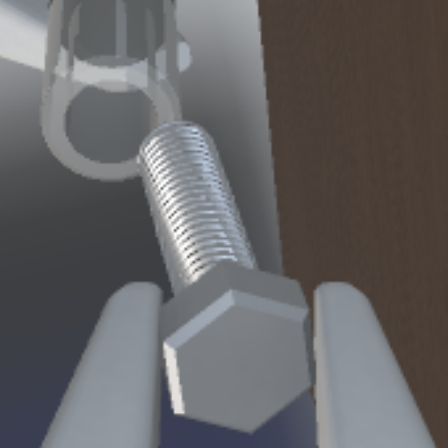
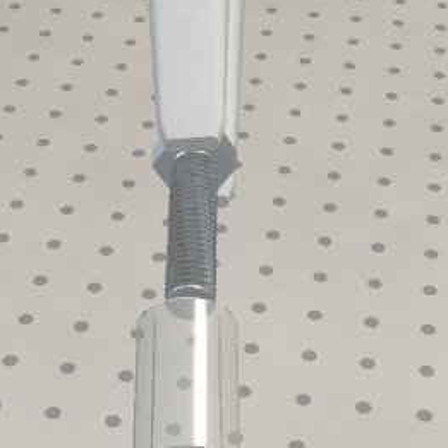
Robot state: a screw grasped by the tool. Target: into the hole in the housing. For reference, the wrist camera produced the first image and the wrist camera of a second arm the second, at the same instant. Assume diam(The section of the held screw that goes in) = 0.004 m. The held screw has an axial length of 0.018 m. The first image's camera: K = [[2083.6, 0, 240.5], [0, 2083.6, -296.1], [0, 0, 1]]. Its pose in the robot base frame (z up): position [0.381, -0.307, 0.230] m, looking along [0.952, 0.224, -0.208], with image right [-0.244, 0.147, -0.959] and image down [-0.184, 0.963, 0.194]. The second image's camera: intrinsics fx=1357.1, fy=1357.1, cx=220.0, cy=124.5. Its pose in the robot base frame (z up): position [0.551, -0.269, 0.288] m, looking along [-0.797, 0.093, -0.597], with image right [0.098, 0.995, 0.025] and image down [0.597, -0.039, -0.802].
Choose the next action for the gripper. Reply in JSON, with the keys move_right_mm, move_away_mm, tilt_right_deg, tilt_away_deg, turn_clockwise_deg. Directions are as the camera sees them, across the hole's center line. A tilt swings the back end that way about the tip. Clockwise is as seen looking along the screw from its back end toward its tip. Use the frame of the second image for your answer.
{"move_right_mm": -0.2, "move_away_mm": -3.3, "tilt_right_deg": -1, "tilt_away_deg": -7, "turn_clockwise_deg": 0}
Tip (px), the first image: x=176, y=153
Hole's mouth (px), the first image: x=111, y=122
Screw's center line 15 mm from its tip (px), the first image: x=230, y=326
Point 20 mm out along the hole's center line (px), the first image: x=108, y=353
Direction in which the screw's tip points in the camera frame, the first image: [-0.18, -0.29, 0.94]
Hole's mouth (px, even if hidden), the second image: x=187, y=322
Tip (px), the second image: x=190, y=304
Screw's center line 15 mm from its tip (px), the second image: x=194, y=169
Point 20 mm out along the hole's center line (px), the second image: x=188, y=116
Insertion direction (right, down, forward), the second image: [0.01, 0.75, -0.66]
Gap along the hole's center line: 3.7 mm
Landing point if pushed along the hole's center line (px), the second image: x=189, y=346
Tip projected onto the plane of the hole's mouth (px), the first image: x=174, y=117

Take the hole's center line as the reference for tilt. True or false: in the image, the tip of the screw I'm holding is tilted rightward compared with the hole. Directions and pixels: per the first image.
False
